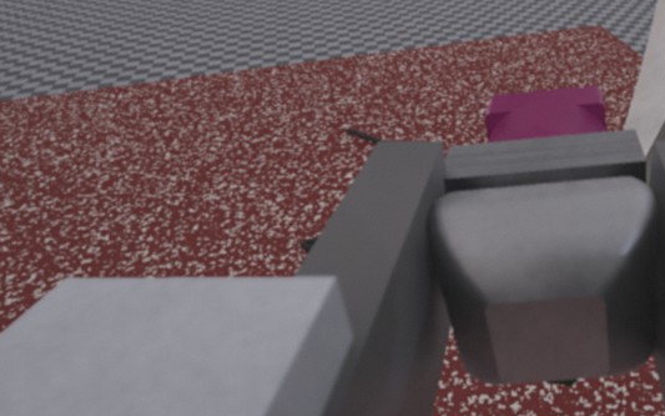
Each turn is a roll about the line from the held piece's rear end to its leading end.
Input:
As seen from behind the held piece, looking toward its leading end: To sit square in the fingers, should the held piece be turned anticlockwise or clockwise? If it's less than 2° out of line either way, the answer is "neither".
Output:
Clockwise
